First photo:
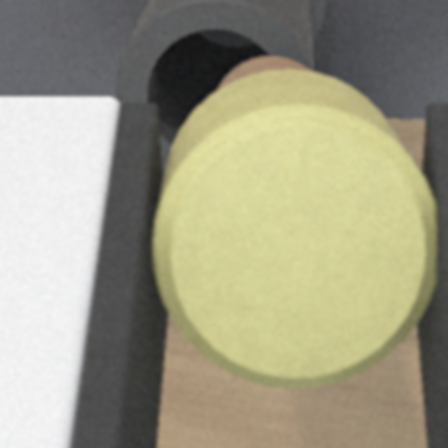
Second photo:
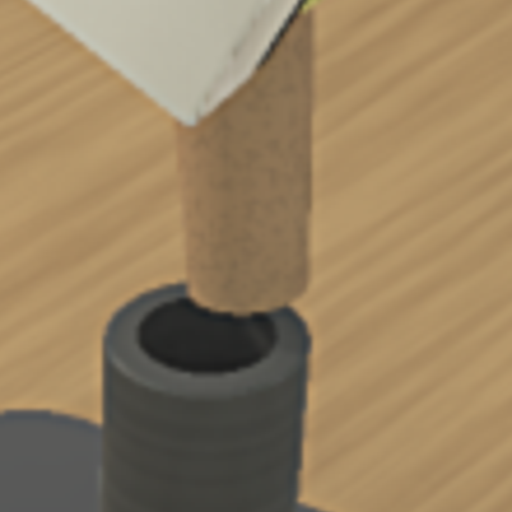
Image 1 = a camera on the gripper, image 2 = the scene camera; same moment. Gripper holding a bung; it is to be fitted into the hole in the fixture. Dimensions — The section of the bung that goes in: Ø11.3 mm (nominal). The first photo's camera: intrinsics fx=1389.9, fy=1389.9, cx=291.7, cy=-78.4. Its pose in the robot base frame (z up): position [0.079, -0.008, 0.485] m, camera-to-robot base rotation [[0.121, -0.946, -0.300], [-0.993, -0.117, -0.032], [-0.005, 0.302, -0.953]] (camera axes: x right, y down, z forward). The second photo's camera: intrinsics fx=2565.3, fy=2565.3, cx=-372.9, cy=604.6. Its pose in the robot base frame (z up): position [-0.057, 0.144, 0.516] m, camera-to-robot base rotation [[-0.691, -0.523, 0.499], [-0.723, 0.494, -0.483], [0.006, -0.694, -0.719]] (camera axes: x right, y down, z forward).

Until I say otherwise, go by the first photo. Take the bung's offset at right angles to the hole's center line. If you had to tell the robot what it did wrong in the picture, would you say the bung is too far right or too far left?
I'd say it's too far right.
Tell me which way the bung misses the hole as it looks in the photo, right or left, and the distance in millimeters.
Right, 4.9 millimeters
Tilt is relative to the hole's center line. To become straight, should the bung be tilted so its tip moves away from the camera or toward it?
It should be tilted so its tip moves toward the camera.
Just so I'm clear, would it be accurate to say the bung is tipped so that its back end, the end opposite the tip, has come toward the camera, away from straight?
Yes
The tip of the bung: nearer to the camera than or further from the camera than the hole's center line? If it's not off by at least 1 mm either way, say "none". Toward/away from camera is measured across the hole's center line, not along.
none
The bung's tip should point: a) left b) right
b
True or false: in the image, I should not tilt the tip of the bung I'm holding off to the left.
True
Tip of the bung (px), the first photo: (271, 115)
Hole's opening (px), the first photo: (215, 95)
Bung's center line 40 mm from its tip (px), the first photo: (297, 247)
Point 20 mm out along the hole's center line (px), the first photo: (199, 173)
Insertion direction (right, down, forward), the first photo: [0.00, -0.16, 0.99]
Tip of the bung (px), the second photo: (248, 284)
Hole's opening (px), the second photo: (206, 334)
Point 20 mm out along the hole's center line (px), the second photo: (216, 126)
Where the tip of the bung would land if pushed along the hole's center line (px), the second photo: (246, 309)
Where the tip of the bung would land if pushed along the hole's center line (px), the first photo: (271, 106)
